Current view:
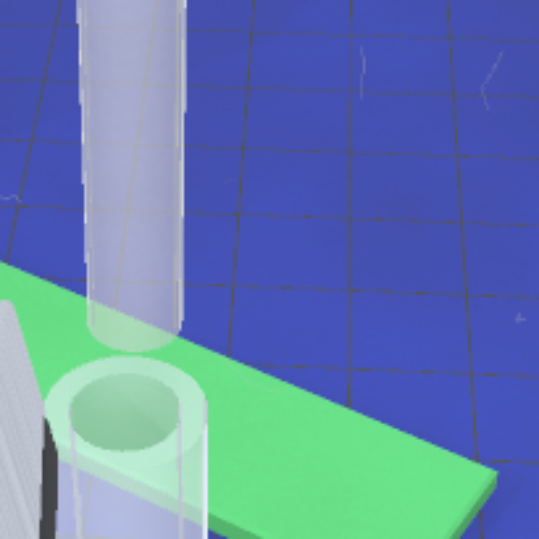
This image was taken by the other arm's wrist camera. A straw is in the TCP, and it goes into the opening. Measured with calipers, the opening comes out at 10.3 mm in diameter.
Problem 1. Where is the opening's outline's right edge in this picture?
(181, 409)

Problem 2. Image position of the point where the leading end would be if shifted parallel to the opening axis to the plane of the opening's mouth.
(136, 369)

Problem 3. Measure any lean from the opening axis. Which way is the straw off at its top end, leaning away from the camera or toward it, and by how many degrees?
Away from the camera, 2°

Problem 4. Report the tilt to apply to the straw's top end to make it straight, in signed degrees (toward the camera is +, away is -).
+2°

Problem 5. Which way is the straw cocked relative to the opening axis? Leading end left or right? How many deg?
Left, 1°

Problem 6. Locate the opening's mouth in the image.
(125, 411)

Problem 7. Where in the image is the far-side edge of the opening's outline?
(124, 373)

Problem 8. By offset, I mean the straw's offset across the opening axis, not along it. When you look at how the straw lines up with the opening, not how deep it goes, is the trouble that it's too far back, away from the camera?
Yes

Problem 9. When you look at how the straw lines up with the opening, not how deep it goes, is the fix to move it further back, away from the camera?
No

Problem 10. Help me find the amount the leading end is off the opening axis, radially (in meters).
0.006 m
